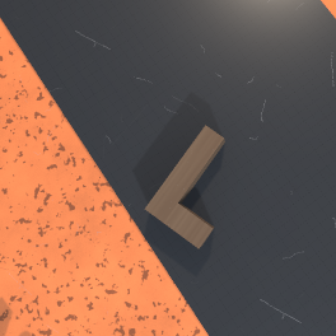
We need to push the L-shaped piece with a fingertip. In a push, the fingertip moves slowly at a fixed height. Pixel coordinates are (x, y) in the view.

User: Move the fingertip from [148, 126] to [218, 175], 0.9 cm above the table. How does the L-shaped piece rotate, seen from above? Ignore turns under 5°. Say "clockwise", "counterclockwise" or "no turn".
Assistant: clockwise

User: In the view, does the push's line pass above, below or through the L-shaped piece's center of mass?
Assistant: Above it

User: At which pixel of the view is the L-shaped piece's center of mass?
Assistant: [187, 188]

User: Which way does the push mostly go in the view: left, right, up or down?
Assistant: right
